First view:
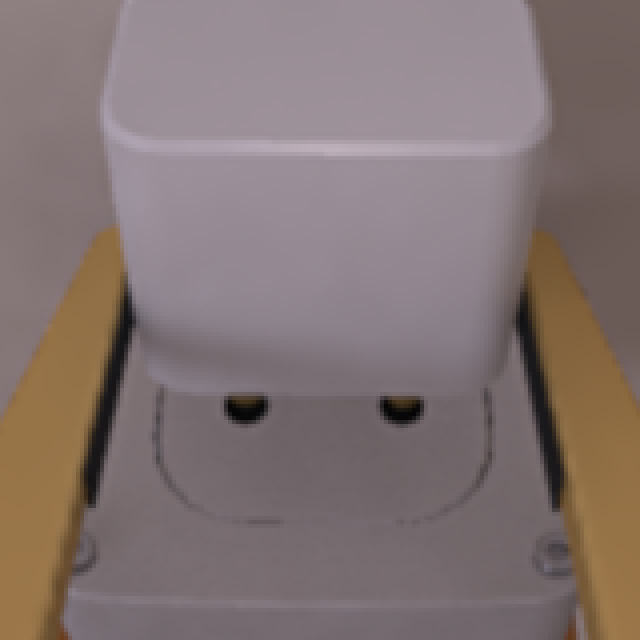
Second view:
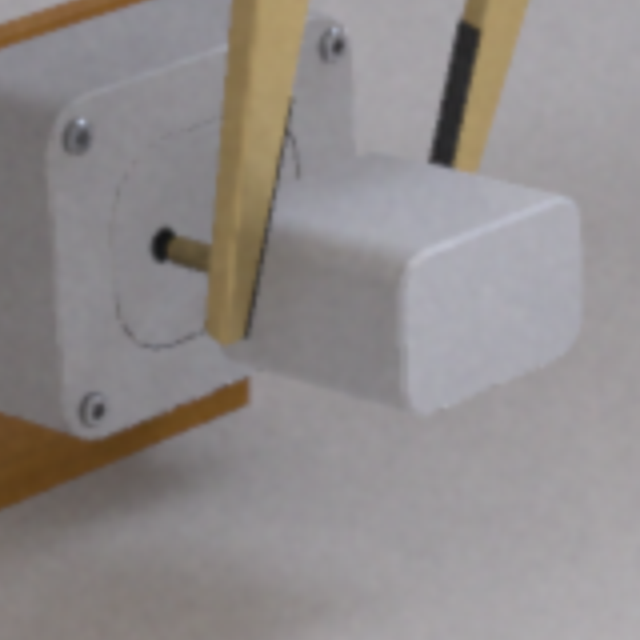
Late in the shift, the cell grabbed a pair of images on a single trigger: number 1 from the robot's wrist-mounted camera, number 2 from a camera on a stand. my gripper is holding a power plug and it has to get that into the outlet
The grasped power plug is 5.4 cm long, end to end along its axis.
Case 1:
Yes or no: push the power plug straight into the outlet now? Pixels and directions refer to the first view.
Yes. It's lined up and straight, so guide it straight in.
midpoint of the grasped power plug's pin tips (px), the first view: (324, 393)
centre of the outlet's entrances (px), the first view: (323, 406)
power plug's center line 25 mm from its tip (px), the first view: (325, 260)
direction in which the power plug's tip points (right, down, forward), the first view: [0.00, 0.75, 0.66]
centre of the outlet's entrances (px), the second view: (207, 227)
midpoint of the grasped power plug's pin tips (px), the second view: (220, 232)
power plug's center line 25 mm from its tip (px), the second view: (344, 266)
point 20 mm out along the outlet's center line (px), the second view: (306, 254)
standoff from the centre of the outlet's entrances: 3 mm
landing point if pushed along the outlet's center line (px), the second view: (207, 229)
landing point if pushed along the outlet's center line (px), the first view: (324, 405)

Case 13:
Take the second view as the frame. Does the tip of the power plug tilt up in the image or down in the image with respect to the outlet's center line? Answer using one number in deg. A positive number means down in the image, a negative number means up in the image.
0
